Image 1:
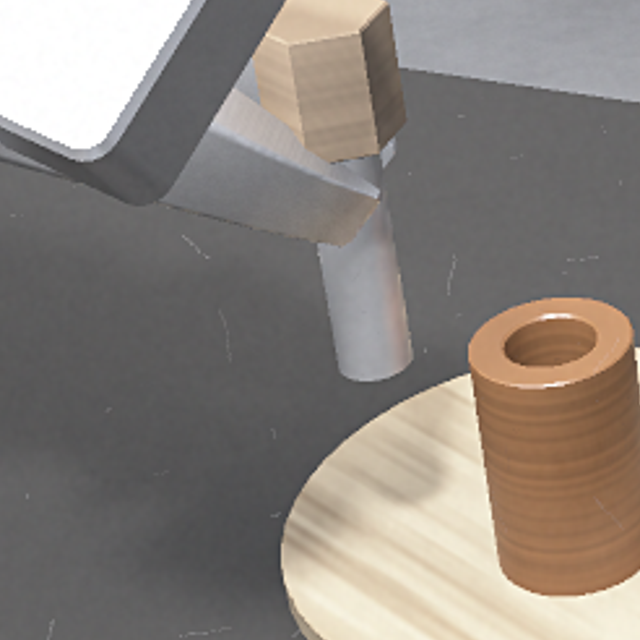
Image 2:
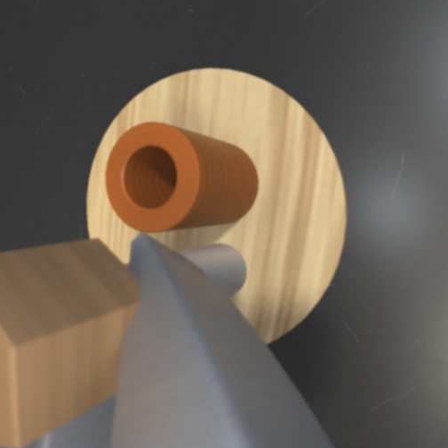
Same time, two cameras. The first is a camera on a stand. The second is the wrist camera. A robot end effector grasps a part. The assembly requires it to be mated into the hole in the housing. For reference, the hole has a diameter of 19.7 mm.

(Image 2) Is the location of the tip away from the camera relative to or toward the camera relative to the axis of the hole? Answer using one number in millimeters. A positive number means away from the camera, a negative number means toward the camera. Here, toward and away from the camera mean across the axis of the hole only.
-21.6
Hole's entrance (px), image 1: x=550, y=340
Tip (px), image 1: x=375, y=360
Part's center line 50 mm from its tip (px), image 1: x=340, y=147
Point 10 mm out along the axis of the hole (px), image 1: x=545, y=298
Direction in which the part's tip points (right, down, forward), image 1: [0.06, 0.91, 0.40]
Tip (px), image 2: x=221, y=270
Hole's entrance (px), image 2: x=147, y=177
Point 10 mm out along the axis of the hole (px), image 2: x=127, y=175
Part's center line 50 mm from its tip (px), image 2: x=105, y=312
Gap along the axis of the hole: 0.2 mm
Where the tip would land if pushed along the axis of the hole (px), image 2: x=221, y=270
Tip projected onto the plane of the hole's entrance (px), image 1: x=375, y=361
